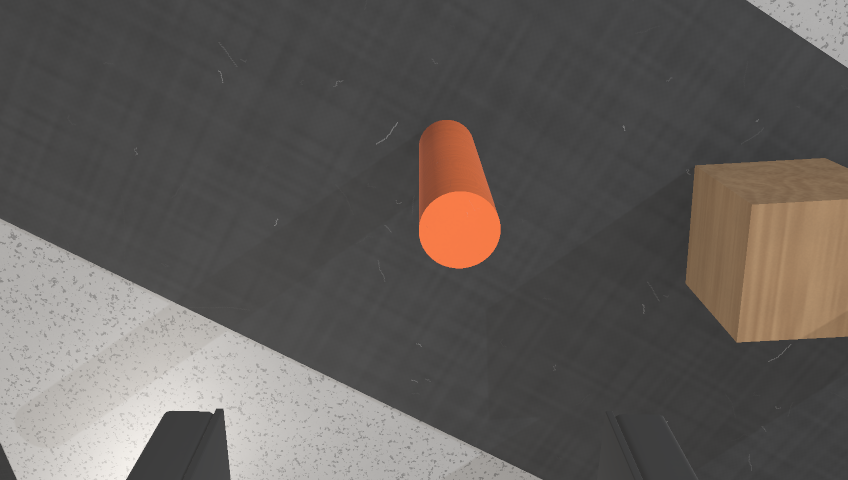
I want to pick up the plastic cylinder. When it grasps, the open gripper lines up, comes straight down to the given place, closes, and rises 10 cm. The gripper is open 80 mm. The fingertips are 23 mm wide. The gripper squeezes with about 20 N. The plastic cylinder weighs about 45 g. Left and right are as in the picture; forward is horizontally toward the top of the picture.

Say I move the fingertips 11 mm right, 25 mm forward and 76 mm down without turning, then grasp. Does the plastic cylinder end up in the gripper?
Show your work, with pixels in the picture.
Open fingertips: [320, 226] and [583, 228]
Their height above the table: 102 mm
Way in: clear.
The fingers overlap it by 6 mm from their tips.
Width at the pads: 24 mm
Once gripped, the pads press on it head-on.
Weight: about 45 g
Center of mass: [451, 180], 2 mm horizontally from the middle of where it's gripped
The pads can hold that.
Answer: Yes.

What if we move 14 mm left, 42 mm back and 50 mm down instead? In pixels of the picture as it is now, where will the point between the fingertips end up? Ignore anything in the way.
[370, 463]
